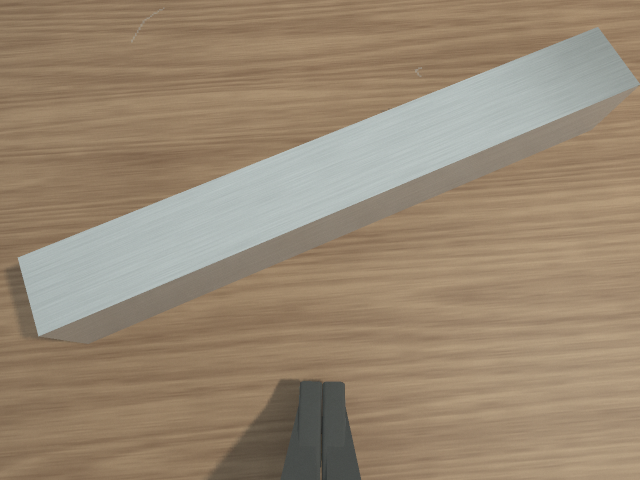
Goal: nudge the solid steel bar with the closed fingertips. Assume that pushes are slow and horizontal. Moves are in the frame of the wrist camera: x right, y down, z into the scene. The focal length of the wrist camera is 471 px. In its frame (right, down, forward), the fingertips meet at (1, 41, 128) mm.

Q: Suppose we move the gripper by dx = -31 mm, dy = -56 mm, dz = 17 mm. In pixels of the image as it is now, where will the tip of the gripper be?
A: (221, 191)

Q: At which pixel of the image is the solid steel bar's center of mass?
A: (343, 185)

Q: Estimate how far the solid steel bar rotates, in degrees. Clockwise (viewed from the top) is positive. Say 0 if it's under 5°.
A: 20
